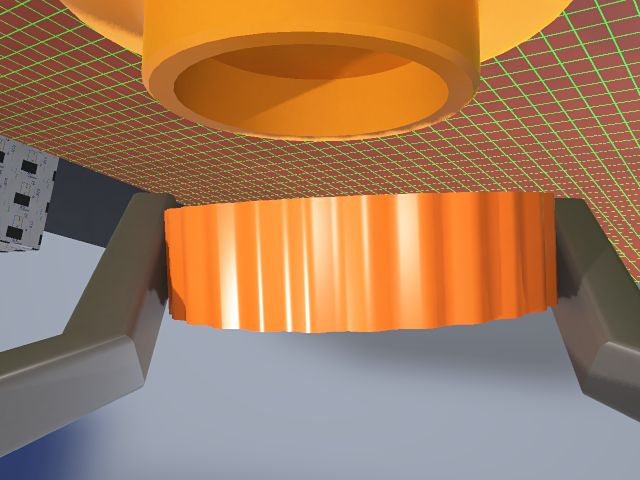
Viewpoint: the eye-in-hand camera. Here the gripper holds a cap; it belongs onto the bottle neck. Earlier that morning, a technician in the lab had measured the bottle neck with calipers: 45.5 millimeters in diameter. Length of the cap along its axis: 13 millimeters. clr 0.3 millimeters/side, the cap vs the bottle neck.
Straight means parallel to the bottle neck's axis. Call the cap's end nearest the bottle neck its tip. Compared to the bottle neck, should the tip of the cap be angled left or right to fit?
Right.
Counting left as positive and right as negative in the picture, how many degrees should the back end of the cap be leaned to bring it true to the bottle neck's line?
3°
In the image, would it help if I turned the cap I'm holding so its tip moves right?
Yes
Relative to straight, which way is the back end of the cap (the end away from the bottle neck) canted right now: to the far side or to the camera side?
Far side
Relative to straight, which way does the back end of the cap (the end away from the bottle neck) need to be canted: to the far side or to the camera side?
Camera side
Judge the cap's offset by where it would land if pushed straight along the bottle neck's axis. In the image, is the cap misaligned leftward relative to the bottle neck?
No
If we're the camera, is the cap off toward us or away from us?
away from us
